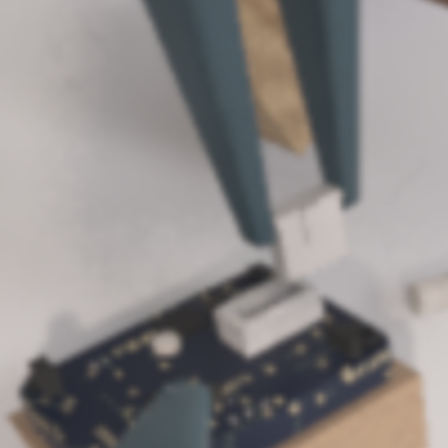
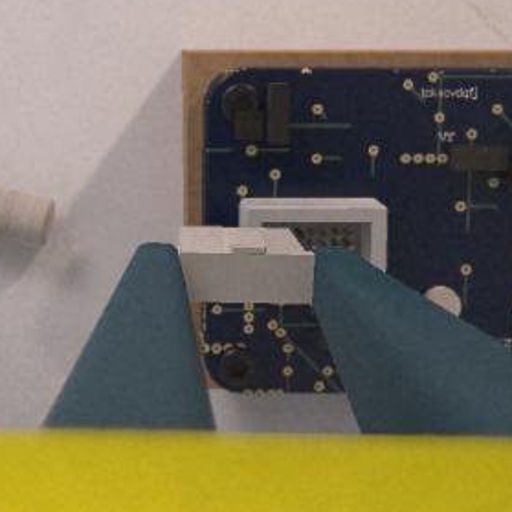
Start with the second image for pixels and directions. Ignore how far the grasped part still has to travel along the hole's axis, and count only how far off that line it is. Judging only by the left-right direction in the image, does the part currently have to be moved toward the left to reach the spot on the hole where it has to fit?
No
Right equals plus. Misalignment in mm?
-13.7 mm
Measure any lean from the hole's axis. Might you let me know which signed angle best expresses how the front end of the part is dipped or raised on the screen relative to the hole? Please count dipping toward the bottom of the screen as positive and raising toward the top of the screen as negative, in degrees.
-2°
